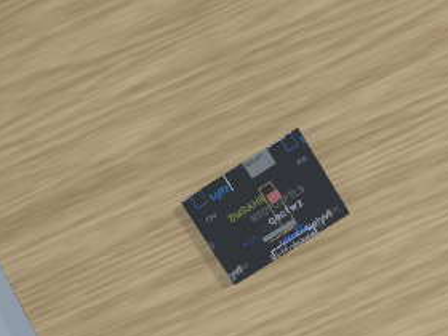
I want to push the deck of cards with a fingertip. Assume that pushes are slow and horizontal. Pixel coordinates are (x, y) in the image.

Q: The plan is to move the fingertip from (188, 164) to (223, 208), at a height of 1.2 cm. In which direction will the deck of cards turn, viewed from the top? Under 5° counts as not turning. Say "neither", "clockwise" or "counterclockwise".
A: counterclockwise

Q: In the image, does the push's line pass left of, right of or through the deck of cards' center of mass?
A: Left of it

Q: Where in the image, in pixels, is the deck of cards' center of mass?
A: (267, 208)

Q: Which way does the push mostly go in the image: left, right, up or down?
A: down
